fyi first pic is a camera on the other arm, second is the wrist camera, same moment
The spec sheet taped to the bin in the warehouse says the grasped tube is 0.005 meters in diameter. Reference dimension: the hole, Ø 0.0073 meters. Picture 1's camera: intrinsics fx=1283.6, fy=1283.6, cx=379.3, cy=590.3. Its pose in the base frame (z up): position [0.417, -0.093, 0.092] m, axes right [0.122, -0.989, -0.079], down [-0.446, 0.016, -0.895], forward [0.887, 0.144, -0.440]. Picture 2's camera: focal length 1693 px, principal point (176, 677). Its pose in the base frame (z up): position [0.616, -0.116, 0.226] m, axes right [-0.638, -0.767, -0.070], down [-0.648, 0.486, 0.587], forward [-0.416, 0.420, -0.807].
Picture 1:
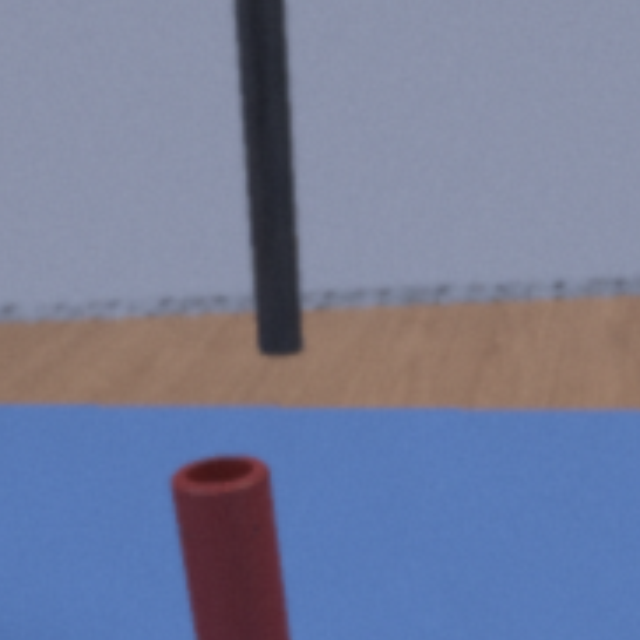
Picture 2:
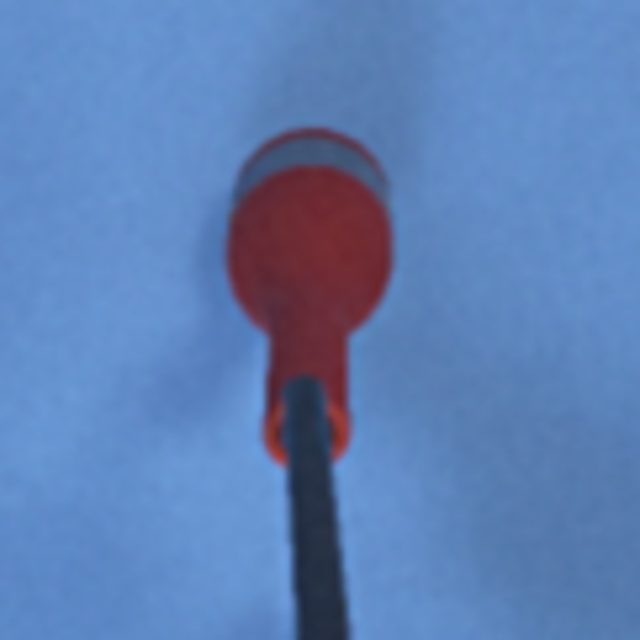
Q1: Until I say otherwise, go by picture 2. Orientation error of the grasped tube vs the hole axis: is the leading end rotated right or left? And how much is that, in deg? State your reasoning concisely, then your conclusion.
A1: Leading end at (303, 395)
30 mm back along its center line: (314, 528)
If it were straight, that would be at (300, 537)
The difference has a component of 13.4 px right
At about 10.41 px/mm, that's 13.4 / 10.41 = 1.3 mm
Its rear end leans asin(1.3 / 30) = 2° that way, so its leading end points left
Answer: left, 2 degrees

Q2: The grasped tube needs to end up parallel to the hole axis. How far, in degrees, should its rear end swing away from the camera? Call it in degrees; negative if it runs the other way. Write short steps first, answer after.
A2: If it were straight, the grasped tube would be seen about 27° from end-on
It's seen about 25° from end-on
Its rear end leans 27 - 25 = 2° closer to the camera, so its leading end points farther from the camera
Answer: 2

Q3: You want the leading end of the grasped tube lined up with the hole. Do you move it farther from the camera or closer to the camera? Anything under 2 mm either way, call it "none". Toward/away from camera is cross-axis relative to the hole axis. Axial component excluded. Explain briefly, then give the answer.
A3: Picture 2: leading end at (303, 395), hole at (306, 435)
Picture 1: leading end at (280, 350), hole at (219, 471)
Let g be the gap along the axis, d the offset away from picture 2's camera, and s the offset to the right in picture 2
s ≈ -0.4 mm
In picture 2 it looks -4.4 mm out along the axis: 0.47 g + 0.88 d = -4.4
In picture 1 it looks 12.0 mm out along the axis: 0.94 g - 0.2 d - 0.28 s = 12.0
Solving: g = 10.4 mm, d = -10.6 mm
Answer: farther
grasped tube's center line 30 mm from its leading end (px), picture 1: (262, 47)
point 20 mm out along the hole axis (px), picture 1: (192, 282)
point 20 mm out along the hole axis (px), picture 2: (304, 522)
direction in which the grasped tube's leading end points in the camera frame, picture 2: [0.03, -0.56, 0.83]
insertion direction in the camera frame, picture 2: [0.07, -0.59, 0.81]
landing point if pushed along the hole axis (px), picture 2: (304, 354)
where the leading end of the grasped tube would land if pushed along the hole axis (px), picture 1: (291, 441)
